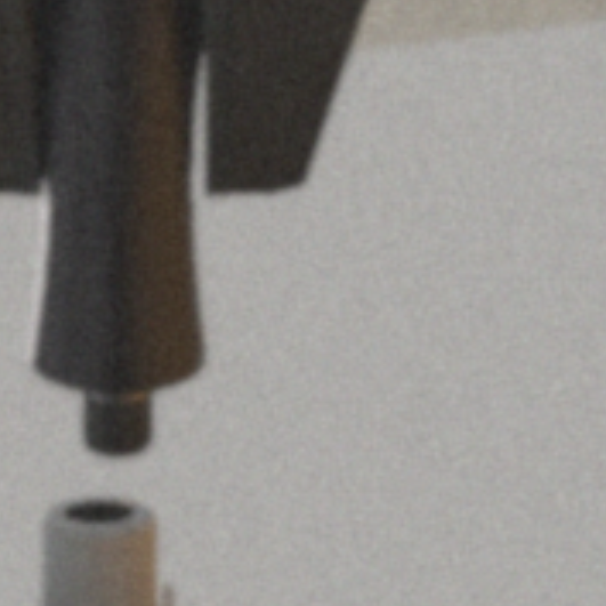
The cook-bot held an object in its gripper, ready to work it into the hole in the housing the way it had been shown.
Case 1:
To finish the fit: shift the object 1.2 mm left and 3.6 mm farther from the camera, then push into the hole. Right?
Not yet. Swing the object's back end 12° farther from the camera, pivoting on its leading end. Then make that move, and push it straight in.

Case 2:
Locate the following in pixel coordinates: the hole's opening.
[98, 512]

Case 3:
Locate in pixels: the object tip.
[117, 442]

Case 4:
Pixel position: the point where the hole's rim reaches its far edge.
[98, 501]

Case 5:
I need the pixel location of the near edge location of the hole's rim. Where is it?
[98, 523]

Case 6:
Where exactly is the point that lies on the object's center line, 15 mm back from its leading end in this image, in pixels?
[118, 209]

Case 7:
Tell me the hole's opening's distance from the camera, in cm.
11.2 cm

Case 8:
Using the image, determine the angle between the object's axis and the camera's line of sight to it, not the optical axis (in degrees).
62

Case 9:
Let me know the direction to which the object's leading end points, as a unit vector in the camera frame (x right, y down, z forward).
[-0.02, 0.95, 0.31]

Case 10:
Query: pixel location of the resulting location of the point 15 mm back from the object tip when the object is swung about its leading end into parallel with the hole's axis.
[116, 196]

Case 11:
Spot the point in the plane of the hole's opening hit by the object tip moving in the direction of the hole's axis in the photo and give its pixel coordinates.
[117, 530]
